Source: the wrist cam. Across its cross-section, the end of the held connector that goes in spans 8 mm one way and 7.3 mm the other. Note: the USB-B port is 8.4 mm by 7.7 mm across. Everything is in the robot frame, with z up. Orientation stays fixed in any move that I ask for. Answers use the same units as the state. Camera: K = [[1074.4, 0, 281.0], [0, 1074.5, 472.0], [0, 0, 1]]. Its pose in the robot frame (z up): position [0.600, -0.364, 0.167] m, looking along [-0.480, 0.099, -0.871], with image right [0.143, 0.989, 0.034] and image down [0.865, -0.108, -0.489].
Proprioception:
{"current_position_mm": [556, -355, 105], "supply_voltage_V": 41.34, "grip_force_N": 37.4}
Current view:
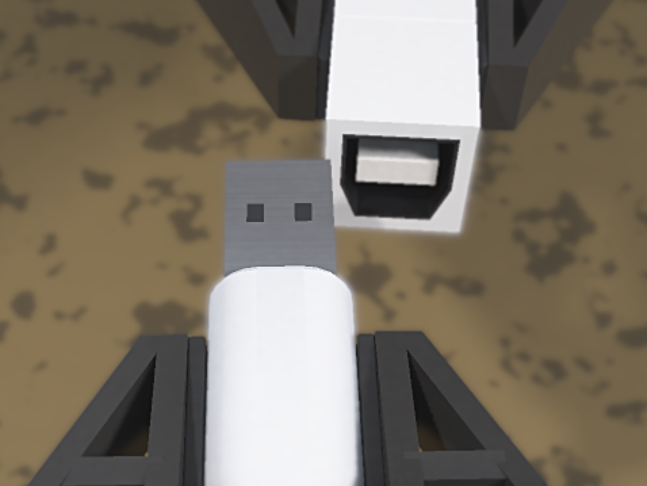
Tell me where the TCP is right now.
[556, -355, 105]

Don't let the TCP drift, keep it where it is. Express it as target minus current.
[0, 0, 0]

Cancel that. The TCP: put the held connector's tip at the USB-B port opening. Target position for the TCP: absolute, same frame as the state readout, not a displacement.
[555, -345, 105]
